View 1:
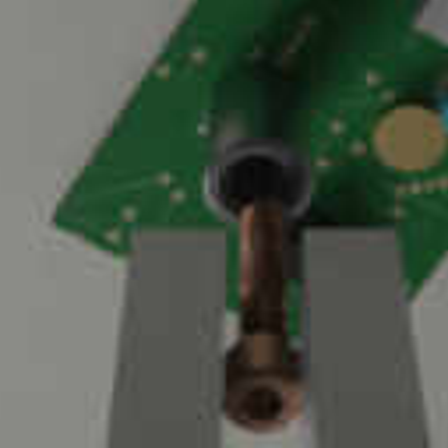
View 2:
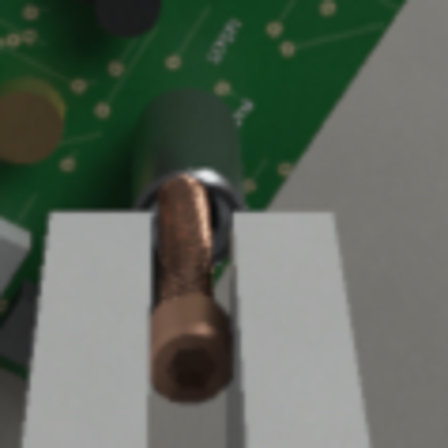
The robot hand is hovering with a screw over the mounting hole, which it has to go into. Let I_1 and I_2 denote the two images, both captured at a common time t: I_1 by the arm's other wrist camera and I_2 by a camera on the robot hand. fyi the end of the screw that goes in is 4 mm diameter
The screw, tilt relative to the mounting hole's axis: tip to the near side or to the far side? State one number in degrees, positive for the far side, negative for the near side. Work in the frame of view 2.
2
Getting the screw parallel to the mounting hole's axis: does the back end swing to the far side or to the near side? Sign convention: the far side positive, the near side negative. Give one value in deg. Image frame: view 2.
2
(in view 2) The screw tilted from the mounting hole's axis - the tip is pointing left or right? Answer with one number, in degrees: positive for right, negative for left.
-1
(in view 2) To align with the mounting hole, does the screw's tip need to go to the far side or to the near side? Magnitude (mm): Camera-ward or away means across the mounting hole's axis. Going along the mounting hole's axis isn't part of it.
Far side, 2.8 mm
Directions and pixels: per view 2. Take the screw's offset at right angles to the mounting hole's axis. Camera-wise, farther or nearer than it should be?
Nearer
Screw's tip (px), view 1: (265, 216)
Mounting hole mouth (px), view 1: (258, 187)
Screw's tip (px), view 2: (181, 196)
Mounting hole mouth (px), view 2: (189, 224)
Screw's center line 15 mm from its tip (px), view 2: (189, 329)
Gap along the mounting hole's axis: 0.2 mm
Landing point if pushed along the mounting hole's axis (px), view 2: (181, 195)
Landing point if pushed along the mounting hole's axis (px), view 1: (265, 214)
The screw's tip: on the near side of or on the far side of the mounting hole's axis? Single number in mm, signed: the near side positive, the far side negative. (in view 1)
-2.7
